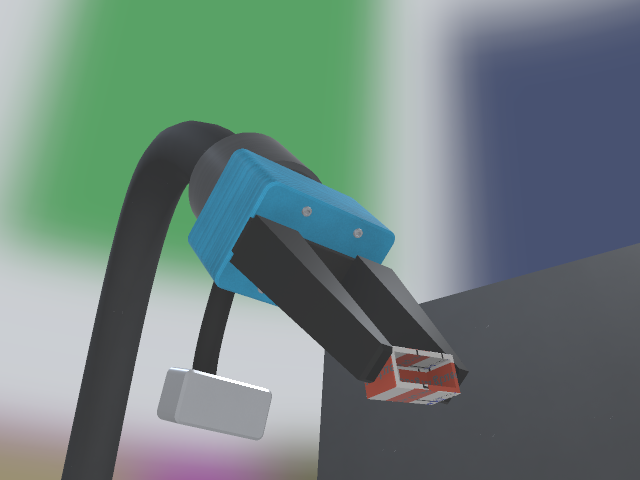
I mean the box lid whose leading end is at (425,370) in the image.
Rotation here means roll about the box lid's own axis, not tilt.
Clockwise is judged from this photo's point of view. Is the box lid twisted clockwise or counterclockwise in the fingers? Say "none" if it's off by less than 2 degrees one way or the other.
Counterclockwise
